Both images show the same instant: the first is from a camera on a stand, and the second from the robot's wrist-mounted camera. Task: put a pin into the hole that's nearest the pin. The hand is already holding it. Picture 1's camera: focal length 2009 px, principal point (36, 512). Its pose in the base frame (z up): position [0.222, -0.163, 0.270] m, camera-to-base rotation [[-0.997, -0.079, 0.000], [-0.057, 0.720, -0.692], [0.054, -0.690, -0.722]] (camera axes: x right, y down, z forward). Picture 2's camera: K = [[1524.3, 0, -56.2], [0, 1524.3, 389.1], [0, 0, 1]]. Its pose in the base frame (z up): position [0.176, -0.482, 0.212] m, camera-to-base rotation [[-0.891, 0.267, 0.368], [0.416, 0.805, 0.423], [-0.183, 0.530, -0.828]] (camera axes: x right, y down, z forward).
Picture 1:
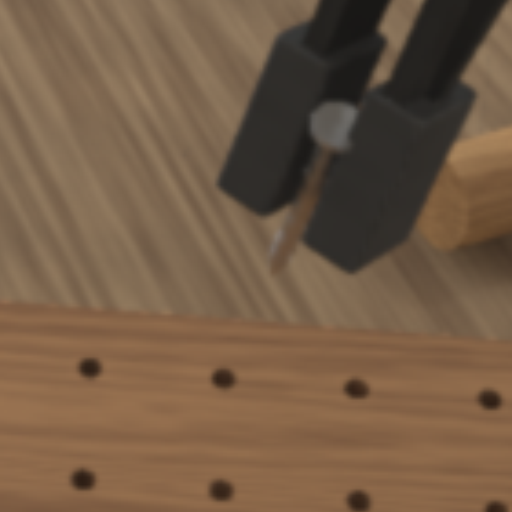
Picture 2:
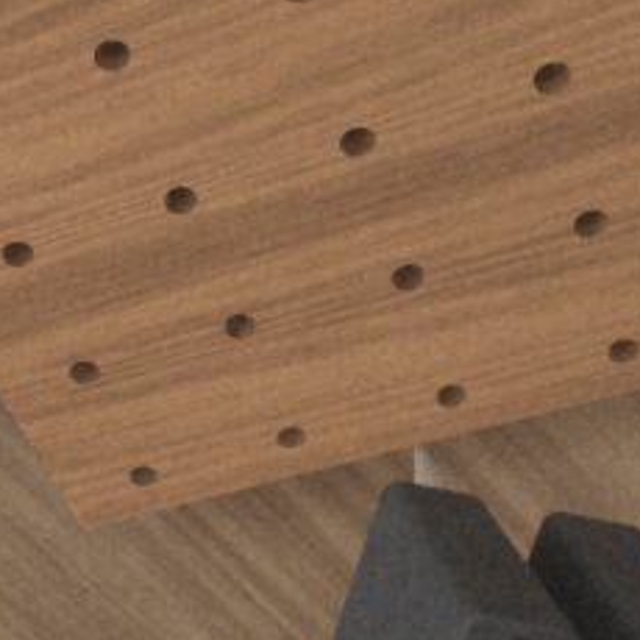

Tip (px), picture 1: (271, 275)
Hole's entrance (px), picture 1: (221, 490)
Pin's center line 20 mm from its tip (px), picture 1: (307, 197)
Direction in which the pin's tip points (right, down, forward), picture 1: [-0.14, 0.44, 0.89]
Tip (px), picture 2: (417, 447)
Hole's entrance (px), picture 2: (358, 142)
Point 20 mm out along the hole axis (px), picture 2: (375, 239)
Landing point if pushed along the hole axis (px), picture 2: (359, 128)
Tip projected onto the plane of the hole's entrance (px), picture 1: (225, 481)

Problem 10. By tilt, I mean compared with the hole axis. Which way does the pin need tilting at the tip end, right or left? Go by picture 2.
Right

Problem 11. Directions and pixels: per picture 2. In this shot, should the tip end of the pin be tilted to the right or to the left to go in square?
It should be tilted to the right.

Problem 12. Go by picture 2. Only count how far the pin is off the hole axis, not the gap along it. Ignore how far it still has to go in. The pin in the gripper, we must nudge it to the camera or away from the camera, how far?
Away from the camera, 2.0 mm.

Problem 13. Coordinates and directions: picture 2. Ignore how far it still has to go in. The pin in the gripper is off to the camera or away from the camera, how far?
To the camera, 2.0 mm.
